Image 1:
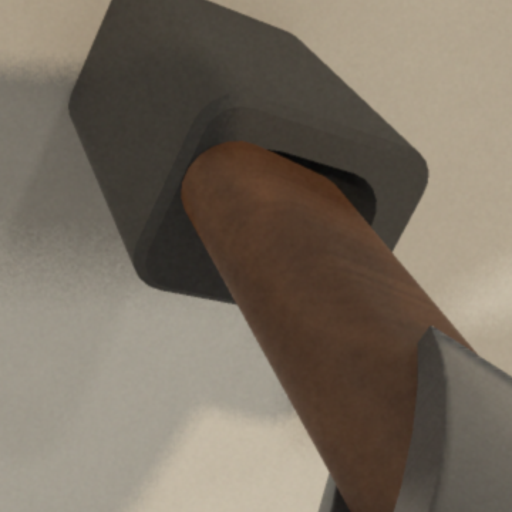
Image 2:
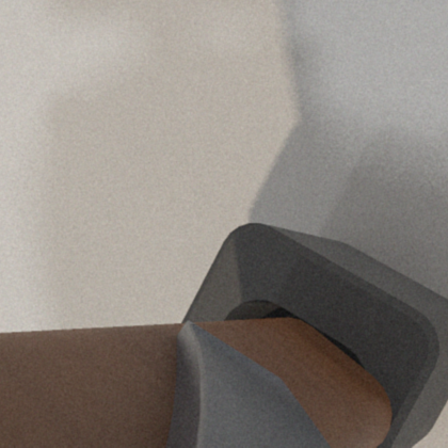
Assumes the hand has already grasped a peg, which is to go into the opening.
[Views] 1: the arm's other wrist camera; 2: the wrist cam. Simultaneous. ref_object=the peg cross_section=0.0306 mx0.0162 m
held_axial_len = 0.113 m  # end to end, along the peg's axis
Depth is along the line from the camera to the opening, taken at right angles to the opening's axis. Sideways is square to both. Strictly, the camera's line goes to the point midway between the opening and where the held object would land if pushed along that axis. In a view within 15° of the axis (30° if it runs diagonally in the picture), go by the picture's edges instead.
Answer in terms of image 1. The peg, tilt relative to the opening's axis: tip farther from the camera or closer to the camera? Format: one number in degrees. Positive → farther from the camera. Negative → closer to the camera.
-0.1
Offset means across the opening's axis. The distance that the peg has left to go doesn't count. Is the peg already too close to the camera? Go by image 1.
Yes
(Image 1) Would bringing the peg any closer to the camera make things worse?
Yes
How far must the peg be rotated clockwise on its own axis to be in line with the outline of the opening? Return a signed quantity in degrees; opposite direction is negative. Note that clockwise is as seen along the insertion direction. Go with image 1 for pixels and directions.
-7.7
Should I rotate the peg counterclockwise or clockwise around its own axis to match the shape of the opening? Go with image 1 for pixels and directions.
counterclockwise
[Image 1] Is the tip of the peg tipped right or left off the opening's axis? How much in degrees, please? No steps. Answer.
0.1° right
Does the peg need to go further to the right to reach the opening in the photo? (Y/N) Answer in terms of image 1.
Y
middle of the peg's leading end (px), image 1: [265, 201]
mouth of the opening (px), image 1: [296, 207]
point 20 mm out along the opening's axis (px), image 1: [342, 268]
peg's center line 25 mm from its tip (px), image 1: [322, 282]
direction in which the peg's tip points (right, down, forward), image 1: [-0.44, -0.43, 0.79]
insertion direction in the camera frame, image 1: [-0.44, -0.43, 0.79]
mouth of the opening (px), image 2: [289, 364]
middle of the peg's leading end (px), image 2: [317, 384]
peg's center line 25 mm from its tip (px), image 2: [274, 397]
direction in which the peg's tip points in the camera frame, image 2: [0.44, 0.14, 0.89]
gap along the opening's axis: 1.1 mm
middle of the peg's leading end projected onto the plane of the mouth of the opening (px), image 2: [319, 384]
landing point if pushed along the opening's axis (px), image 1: [263, 197]
